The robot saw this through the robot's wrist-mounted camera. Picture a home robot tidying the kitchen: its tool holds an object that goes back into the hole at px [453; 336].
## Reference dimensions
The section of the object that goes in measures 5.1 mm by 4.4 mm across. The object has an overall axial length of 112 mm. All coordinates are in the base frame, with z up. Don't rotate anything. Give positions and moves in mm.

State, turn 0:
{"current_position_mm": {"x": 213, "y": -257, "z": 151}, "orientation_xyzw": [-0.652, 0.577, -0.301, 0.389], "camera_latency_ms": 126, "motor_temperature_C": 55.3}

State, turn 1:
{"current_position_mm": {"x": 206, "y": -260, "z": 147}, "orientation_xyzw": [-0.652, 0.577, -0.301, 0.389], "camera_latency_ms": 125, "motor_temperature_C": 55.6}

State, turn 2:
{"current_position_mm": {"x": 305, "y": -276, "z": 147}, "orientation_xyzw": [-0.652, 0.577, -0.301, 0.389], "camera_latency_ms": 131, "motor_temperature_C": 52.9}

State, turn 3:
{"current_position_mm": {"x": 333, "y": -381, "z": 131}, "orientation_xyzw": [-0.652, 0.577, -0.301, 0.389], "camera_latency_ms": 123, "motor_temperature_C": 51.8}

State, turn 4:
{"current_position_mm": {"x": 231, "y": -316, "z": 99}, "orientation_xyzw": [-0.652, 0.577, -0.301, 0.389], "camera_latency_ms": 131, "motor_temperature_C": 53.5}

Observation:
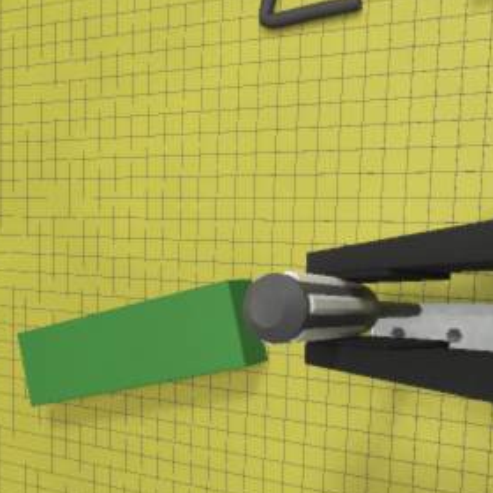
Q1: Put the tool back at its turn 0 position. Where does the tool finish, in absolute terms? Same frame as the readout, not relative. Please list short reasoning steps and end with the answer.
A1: Now at {"x": 231, "y": -316, "z": 99}
Move by {"x": -18, "y": 59, "z": 52}
x: 231 - 18 = 213
y: -316 + 59 = -257
z: 99 + 52 = 151
Answer: {"x": 213, "y": -257, "z": 151}

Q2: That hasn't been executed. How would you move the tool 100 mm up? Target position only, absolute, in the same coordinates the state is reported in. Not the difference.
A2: {"x": 231, "y": -316, "z": 199}
